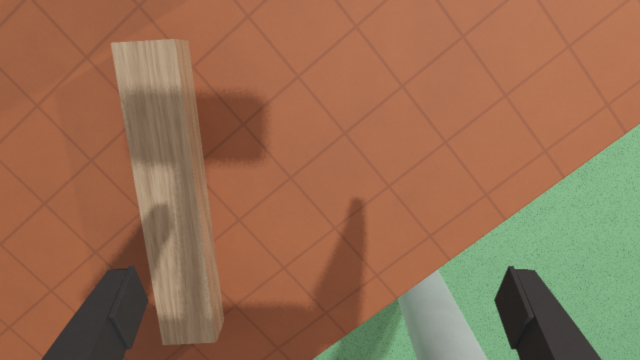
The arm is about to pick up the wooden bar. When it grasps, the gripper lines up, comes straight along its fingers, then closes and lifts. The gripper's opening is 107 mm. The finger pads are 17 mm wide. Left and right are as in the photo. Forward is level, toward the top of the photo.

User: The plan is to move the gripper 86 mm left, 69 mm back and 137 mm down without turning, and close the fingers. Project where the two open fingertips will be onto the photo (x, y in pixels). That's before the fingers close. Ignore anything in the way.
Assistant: (102, 276) and (270, 276)

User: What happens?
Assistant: It's held firmly, and lifts cleanly.
